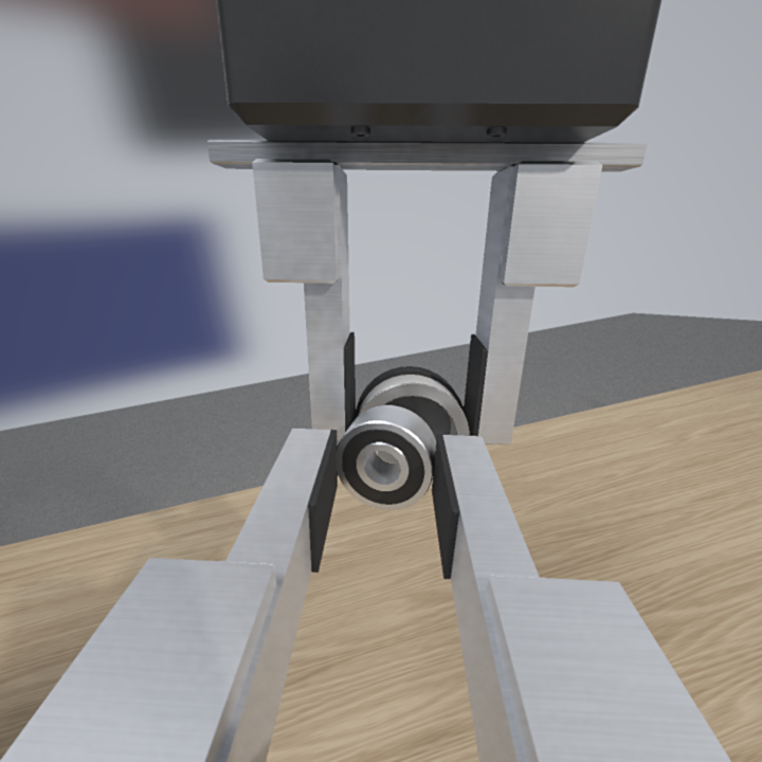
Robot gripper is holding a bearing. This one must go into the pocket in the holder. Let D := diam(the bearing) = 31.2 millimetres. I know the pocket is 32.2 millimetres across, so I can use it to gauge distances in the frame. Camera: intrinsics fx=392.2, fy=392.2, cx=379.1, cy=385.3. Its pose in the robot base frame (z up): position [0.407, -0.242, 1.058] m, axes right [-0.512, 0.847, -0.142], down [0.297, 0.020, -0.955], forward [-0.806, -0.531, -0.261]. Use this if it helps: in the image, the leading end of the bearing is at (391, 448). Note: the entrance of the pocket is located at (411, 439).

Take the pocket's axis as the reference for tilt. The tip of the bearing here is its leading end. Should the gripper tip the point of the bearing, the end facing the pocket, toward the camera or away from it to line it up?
Away from it
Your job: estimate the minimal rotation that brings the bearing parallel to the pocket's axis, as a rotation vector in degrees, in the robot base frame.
[1, -4, 13]
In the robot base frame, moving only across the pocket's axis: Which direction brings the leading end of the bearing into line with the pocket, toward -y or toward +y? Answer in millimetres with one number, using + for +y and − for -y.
6.3
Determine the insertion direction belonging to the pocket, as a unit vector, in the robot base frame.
[-0.87, -0.50, -0.04]
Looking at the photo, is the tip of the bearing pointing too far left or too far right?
It's pointing too far right.
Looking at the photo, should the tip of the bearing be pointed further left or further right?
It should be pointed further left.
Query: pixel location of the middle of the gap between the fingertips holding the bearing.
(385, 460)
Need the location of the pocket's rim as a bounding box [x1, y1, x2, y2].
[367, 396, 456, 480]
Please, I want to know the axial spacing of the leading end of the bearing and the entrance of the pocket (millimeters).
8.2 mm
